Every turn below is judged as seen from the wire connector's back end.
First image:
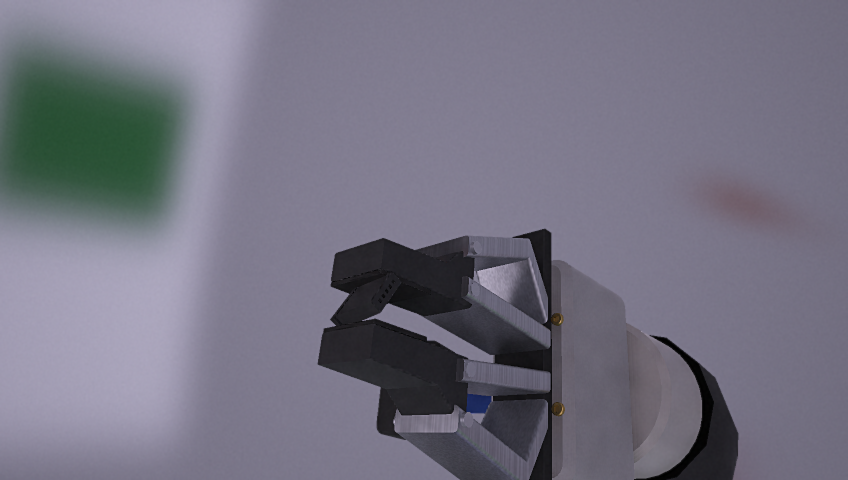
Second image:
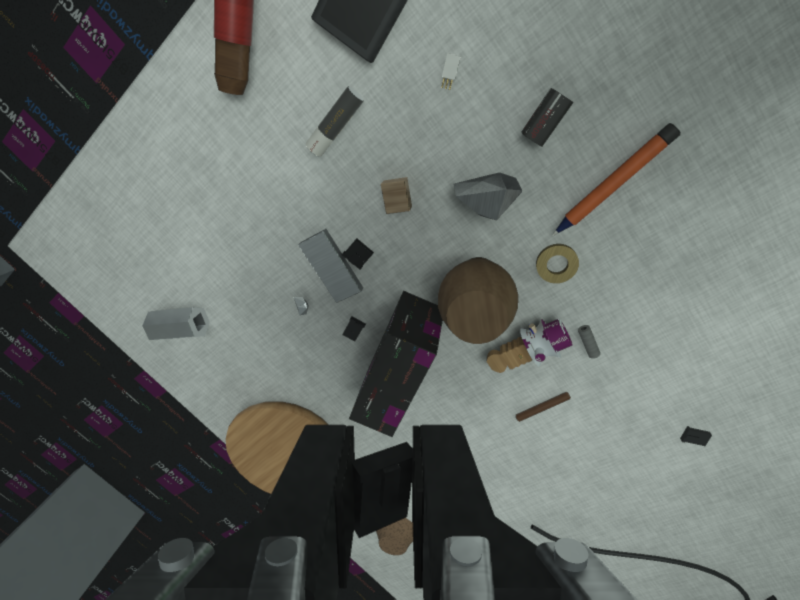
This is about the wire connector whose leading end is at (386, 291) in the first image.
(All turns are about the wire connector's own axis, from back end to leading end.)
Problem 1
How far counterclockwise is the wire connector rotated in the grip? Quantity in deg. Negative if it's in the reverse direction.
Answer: +30.9
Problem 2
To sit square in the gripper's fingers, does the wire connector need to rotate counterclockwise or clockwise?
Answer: clockwise
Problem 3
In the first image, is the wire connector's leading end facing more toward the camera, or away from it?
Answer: toward
